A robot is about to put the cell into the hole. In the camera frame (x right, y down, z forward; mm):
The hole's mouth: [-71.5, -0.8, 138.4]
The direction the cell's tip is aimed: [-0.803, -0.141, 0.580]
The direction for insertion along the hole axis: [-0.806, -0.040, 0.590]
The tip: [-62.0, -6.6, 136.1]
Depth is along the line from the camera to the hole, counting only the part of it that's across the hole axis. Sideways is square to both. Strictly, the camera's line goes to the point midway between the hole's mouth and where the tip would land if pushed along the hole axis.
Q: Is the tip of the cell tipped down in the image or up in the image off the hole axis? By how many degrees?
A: up, 6°

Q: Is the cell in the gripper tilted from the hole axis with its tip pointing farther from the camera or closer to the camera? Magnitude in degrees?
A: 0°

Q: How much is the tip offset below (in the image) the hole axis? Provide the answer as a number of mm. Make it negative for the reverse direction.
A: -6.2

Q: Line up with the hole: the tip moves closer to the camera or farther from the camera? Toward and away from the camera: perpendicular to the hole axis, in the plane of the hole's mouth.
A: closer
